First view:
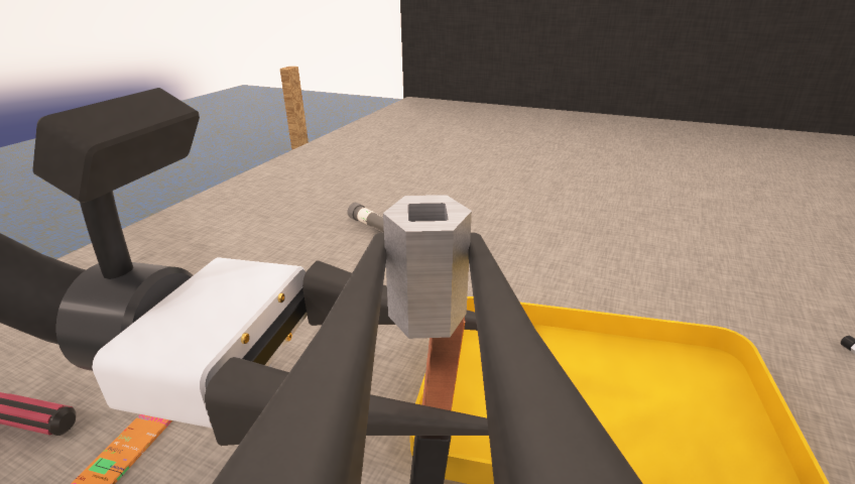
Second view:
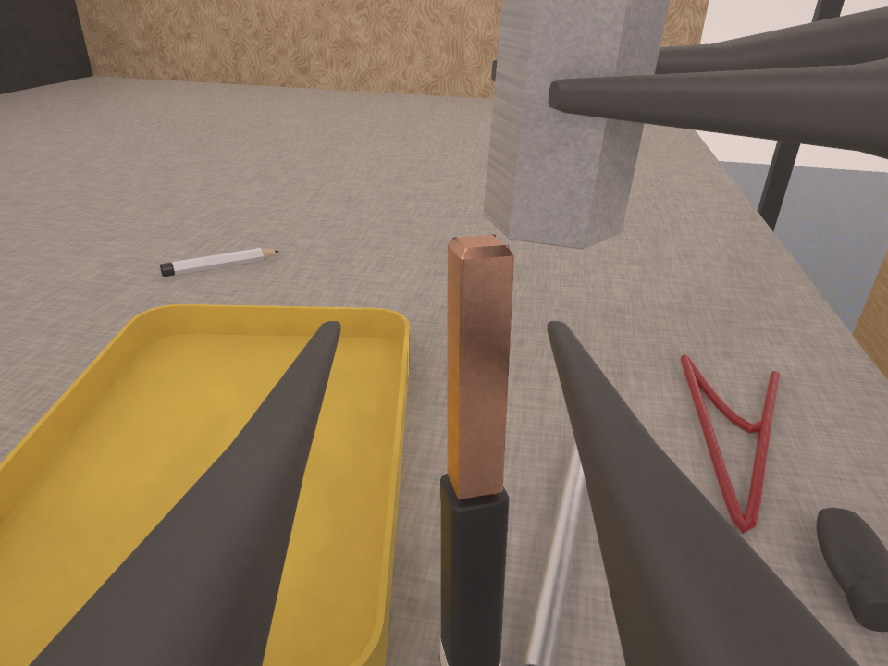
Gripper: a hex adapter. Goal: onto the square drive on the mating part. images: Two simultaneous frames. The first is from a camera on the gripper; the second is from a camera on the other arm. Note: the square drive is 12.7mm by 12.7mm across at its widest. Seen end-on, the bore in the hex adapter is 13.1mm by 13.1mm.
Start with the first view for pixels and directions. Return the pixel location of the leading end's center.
[427, 315]
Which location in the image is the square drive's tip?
[449, 308]
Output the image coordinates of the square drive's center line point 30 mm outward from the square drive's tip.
[457, 245]
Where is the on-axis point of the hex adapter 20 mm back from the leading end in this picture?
[427, 272]
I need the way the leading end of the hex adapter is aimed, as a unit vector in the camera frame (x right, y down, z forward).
[0.00, 0.86, 0.51]
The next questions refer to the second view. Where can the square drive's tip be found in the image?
[480, 241]
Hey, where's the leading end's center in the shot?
[550, 224]
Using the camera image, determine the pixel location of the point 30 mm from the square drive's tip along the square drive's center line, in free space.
[483, 101]
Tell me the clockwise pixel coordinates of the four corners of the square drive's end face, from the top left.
[452, 236], [494, 233], [509, 245], [464, 249]
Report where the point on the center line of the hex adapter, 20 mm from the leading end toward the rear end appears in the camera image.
[564, 129]
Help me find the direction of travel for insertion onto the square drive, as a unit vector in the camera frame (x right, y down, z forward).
[0.00, 0.91, 0.42]
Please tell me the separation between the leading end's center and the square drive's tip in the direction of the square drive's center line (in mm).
5
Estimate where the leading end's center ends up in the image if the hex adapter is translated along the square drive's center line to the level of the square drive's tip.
[549, 249]
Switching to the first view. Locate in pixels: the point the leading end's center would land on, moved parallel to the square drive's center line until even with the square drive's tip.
[426, 326]
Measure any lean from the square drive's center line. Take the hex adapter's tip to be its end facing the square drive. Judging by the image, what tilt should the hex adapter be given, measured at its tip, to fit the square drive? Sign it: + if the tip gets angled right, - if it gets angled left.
-5°
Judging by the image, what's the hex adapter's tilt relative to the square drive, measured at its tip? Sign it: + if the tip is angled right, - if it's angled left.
5°
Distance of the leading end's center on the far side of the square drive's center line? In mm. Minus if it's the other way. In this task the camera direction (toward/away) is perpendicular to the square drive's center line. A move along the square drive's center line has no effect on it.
-14
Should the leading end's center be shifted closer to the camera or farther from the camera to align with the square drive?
Farther
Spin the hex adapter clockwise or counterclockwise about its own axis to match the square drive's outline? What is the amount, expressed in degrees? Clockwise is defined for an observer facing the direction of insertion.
2° clockwise
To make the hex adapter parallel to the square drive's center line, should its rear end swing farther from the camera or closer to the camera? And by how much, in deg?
3° farther
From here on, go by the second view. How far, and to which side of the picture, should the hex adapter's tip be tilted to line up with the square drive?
4° to the right
